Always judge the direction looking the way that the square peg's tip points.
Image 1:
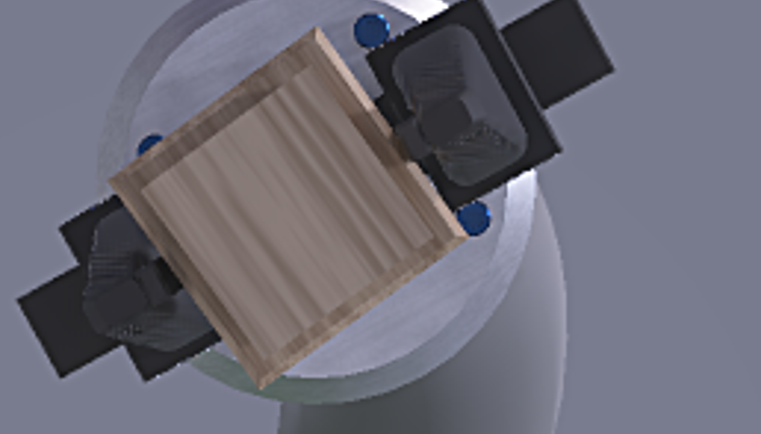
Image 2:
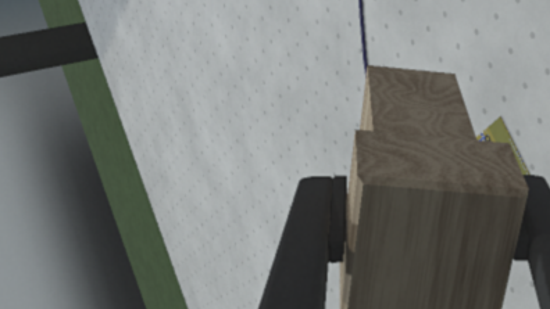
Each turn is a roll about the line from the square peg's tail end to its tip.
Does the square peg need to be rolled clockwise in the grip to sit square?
no
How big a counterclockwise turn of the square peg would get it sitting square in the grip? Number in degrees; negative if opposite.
7
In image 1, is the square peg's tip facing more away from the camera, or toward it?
toward
